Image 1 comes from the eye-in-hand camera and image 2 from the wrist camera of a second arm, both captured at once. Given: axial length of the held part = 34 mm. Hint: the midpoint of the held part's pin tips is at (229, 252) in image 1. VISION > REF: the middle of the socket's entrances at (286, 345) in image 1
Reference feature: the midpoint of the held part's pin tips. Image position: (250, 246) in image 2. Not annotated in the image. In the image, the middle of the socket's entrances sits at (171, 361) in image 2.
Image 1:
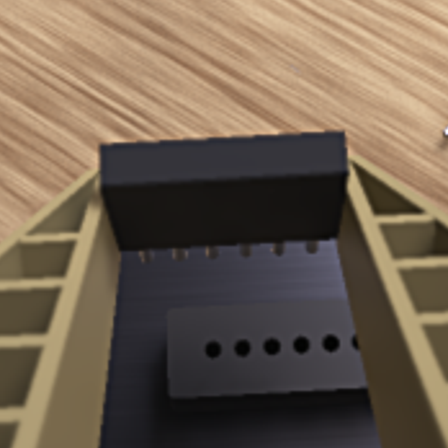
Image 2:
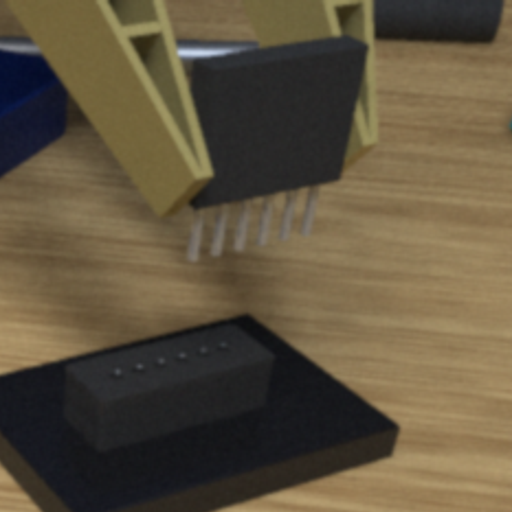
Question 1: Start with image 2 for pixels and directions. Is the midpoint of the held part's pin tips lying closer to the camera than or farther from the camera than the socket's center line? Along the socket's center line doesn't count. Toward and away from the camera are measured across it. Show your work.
Image 2: lower end at (250, 246), socket at (171, 361)
Image 1: lower end at (229, 252), socket at (286, 345)
Let g be the gap along the axis, d the offset away from image 2's camera, and s the offset to the right in image 2
s ≈ 11.9 mm
In image 2 it looks 21.9 mm out along the axis: 0.87 g + 0.49 d - 0.01 s = 21.9
In image 1 it looks 12.8 mm out along the axis: 0.27 g - 0.86 d + 0.44 s = 12.8
Solving: g = 25.7 mm, d = -0.7 mm
Final answer: closer

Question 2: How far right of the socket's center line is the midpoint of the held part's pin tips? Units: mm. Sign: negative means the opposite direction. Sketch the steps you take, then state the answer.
Lower end at (250, 246), socket at (171, 361)
Gap along the axis ≈ 25.7 mm
Pushed straight in, it lands at (229, 369)
Its miss has a component of 59.4 px right
Scale that way ≈ 5.0 px/mm
Offset = 59.4 / 5.0 = 11.9 mm
Final answer: 11.9

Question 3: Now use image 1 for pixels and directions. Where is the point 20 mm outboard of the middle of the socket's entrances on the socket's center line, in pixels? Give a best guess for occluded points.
(290, 310)

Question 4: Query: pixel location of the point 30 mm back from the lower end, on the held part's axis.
(223, 170)

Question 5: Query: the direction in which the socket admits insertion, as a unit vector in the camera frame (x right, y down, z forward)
[0.01, 0.48, 0.88]

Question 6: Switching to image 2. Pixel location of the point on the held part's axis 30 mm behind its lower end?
(279, 74)

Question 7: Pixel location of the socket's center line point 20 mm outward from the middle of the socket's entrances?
(182, 267)

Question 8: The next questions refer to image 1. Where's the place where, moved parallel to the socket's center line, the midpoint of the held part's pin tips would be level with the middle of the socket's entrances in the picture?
(231, 304)
